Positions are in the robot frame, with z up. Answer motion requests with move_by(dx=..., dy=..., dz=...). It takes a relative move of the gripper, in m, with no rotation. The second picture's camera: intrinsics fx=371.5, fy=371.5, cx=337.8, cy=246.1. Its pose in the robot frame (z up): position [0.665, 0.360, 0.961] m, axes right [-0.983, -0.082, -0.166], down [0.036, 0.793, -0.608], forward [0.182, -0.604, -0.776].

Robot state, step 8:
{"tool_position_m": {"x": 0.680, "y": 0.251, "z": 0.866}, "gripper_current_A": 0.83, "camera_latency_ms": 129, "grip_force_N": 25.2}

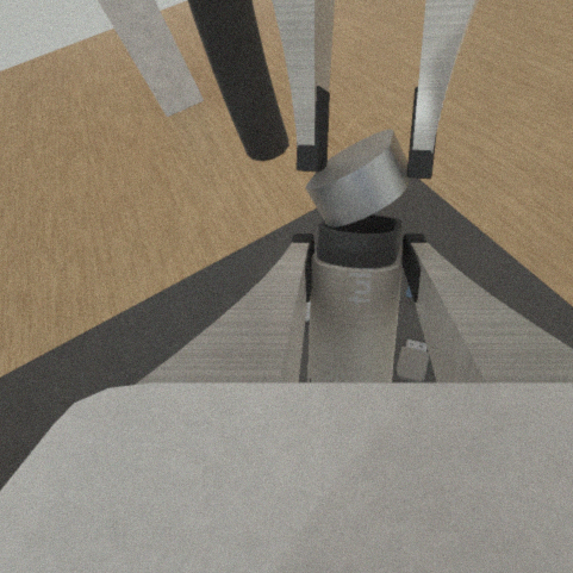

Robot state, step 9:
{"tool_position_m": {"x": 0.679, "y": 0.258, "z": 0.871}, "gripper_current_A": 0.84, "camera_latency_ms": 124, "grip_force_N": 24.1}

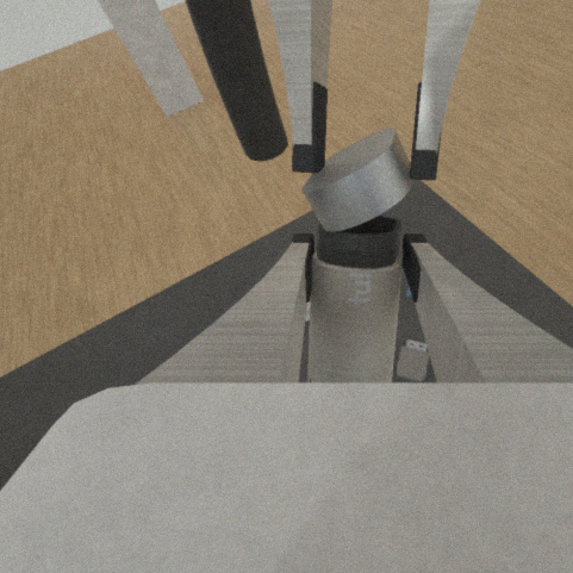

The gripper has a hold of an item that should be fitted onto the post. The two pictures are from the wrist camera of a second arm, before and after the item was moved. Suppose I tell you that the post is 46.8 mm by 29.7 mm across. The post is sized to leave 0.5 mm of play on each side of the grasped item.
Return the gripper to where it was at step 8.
move_by(dx=0.001, dy=-0.007, dz=-0.005)
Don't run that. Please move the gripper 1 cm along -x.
move_by(dx=-0.010, dy=0.000, dz=0.000)
